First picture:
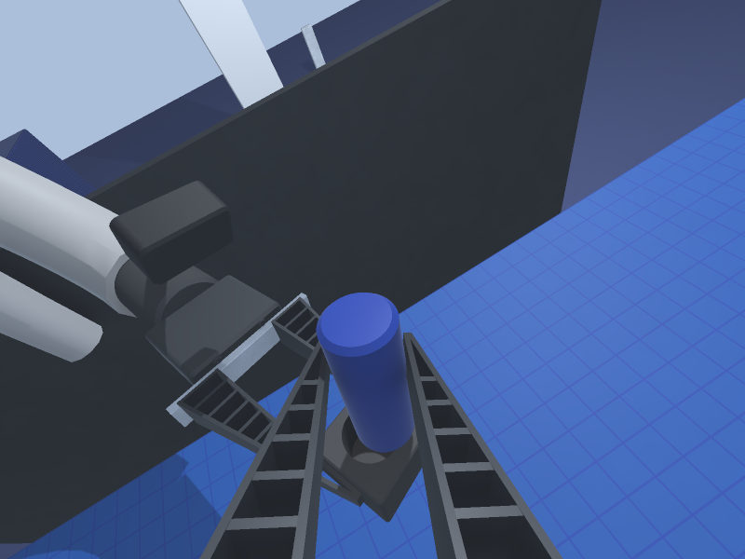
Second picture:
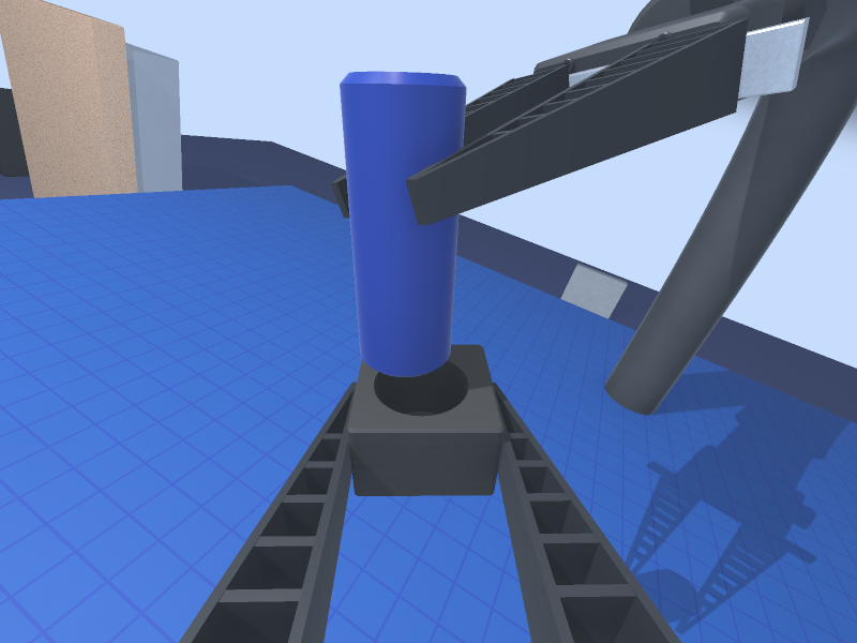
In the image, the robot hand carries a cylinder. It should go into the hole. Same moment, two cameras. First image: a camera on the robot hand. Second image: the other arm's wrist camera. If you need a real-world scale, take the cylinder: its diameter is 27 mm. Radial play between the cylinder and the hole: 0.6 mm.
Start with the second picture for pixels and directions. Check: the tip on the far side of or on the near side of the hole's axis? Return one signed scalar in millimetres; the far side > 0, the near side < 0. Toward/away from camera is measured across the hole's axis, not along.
5.8
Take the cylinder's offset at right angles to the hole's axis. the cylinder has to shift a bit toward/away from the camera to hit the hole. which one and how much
toward, 5.8 mm
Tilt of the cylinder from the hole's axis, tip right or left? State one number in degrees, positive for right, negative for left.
0
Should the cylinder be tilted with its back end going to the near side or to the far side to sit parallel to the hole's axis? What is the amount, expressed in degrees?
0 degrees
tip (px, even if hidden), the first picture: [385, 423]
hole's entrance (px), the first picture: [371, 431]
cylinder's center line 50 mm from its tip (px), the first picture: [367, 357]
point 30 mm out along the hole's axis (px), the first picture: [359, 398]
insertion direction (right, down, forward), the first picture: [0.15, 0.75, 0.65]
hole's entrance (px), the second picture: [421, 382]
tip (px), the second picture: [405, 353]
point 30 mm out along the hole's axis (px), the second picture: [422, 291]
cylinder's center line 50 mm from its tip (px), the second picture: [404, 180]
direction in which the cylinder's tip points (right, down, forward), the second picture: [-0.02, 0.87, 0.50]
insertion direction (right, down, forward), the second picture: [-0.02, 0.87, 0.50]
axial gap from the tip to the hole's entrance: 6.4 mm
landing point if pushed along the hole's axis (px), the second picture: [405, 370]
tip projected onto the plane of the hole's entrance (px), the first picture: [387, 429]
